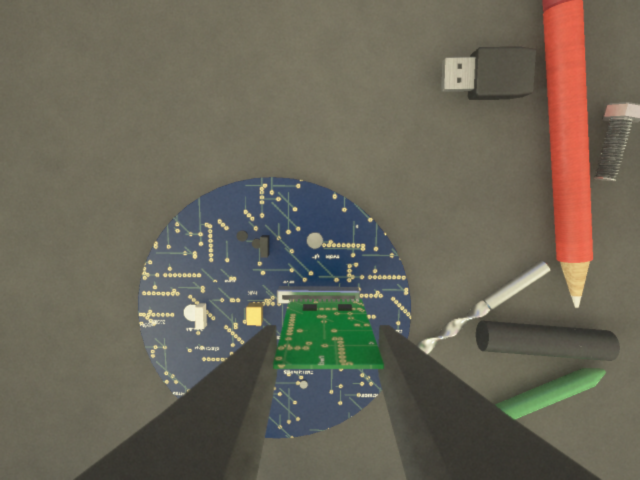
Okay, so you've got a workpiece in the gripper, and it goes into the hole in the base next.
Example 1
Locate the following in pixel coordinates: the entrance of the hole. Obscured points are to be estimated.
[318, 297]
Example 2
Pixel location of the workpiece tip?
[325, 300]
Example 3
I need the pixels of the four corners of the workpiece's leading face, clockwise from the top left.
[289, 298], [361, 298], [361, 302], [289, 302]
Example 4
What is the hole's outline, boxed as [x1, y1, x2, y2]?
[281, 294, 355, 300]
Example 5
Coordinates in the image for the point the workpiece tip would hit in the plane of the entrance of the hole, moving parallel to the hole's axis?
[325, 300]
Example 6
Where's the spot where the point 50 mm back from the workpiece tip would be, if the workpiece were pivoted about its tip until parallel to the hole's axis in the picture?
[327, 353]
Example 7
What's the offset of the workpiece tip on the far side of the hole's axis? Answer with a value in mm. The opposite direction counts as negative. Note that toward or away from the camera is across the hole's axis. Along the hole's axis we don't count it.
1.2
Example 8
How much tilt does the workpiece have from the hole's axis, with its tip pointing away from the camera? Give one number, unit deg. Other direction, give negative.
0
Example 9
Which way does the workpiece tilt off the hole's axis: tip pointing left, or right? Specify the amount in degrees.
0°
